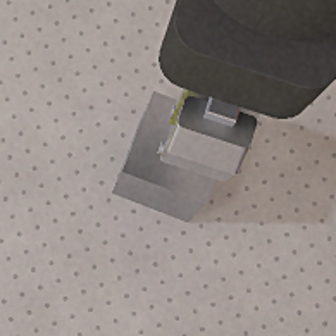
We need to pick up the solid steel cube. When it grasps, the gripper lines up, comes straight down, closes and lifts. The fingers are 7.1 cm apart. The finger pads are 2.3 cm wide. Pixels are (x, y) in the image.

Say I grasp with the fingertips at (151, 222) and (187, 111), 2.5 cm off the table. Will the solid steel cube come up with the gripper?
Yes.
